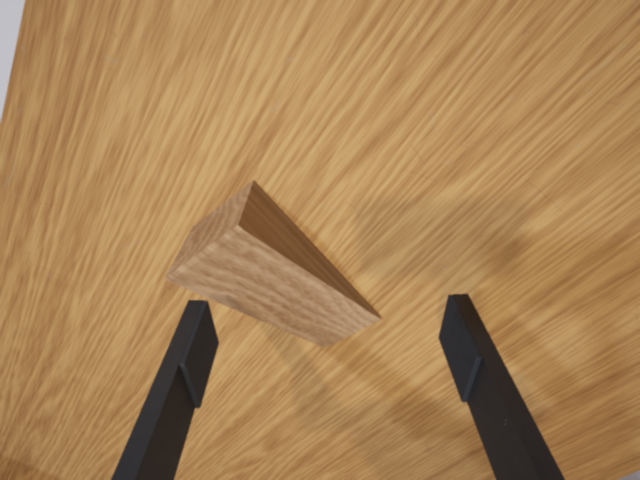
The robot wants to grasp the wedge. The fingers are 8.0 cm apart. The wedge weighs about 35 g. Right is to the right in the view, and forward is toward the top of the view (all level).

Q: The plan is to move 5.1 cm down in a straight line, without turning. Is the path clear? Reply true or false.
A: false
